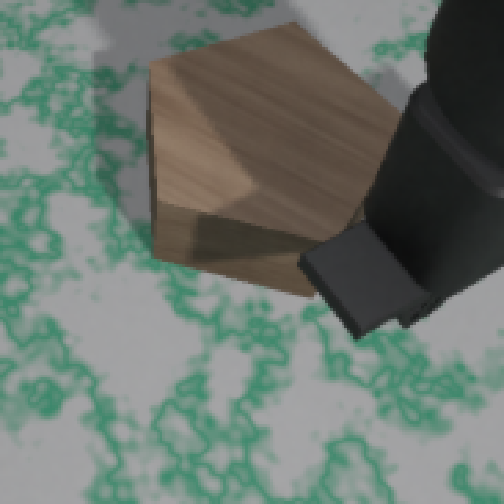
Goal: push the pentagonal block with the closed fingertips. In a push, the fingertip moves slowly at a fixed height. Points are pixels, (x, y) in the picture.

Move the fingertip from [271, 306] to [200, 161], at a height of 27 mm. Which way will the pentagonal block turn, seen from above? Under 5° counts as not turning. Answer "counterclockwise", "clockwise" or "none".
clockwise
